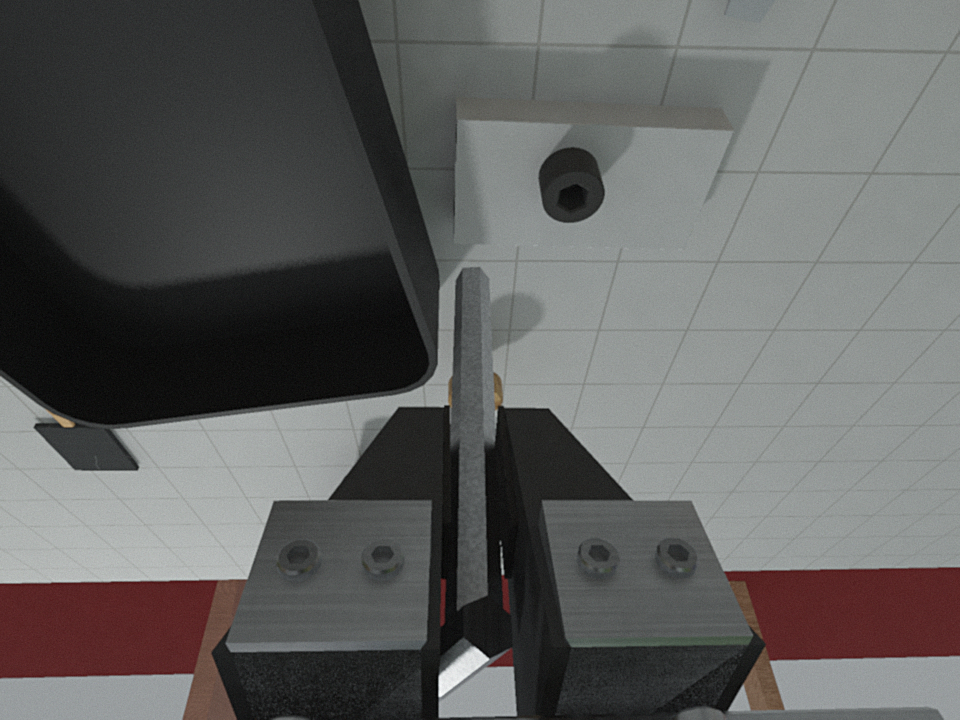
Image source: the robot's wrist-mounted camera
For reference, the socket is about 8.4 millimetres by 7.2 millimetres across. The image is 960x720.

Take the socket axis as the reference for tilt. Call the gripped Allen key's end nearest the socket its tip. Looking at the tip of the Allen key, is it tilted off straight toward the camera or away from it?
Away
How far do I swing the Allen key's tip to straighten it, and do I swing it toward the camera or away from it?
8.0°, toward the camera
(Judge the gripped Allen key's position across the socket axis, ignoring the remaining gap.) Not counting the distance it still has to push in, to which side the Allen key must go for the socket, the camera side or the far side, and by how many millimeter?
To the camera side, 1 mm.
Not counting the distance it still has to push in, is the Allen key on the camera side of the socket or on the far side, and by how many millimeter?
On the far side, 1 mm.
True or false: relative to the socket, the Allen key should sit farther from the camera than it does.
False
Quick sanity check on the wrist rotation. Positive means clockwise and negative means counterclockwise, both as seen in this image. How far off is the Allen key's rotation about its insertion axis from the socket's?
23.8°
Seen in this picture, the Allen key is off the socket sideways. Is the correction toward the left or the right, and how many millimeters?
Toward the right, 27 mm
